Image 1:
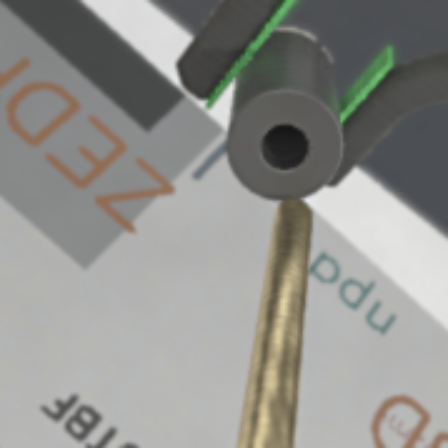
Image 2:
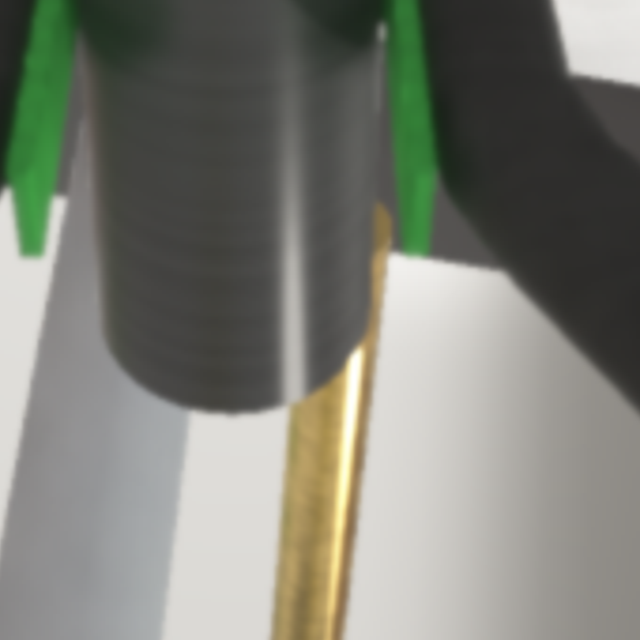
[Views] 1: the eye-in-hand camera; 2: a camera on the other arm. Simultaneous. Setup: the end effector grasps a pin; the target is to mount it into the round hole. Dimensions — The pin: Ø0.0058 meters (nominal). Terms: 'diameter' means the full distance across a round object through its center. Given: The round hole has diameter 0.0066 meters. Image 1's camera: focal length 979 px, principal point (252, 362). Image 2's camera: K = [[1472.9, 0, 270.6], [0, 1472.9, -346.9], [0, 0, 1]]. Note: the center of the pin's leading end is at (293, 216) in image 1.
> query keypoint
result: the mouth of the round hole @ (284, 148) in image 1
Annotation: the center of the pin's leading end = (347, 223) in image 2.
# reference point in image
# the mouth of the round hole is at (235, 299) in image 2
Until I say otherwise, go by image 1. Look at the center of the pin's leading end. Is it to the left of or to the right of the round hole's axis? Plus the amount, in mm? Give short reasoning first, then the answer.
Tip at (293, 216), round hole at (284, 148)
Gap along the axis ≈ 1.0 mm
Pushed straight in, it lands at (293, 214)
Its miss has a component of 8.6 px to the right
Scale that way ≈ 7.03 px/mm
Offset = 8.6 / 7.03 = 1.2 mm
Final answer: 1.2 mm right
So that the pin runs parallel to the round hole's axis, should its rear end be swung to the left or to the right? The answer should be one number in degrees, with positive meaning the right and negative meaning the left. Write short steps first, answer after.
Tip at (293, 216)
50 mm back along its center line: (269, 419)
If it were straight, that would be at (296, 423)
The difference has a component of 27.8 px to the left
At about 9.88 px/mm, that's 27.8 / 9.88 = 2.8 mm
Its rear end leans asin(2.8 / 50) = 3° that way, so its tip points to the right
Final answer: 3
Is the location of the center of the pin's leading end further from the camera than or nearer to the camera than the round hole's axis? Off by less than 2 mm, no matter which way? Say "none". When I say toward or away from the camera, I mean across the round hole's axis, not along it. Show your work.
Image 1: tip at (293, 216), round hole at (284, 148)
Image 2: tip at (347, 223), round hole at (235, 299)
Let g be the gap along the axis, d the offset away from image 1's camera, and s the offset to the right in image 1
s ≈ 1.2 mm
In image 1 it looks 9.6 mm out along the axis: 0.35 g + 0.94 d - 0.01 s = 9.6
In image 2 it looks -4.4 mm out along the axis: 0.67 g - 0.56 d + 0.48 s = -4.4
Solving: g = 0.9 mm, d = 9.9 mm
Final answer: Further
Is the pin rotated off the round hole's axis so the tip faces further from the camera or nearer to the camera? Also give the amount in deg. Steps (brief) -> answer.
If it were straight, the pin would be seen about 24° from end-on
It's seen about 24° from end-on
Its rear end leans 24 - 24 = 0°
Final answer: 0 deg
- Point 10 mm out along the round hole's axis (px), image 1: (284, 175)
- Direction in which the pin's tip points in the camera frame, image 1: [0.08, -0.54, 0.84]
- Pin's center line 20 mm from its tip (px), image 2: (327, 430)
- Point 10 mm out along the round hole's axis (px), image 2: (236, 416)
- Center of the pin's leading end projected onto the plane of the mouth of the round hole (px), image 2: (348, 212)
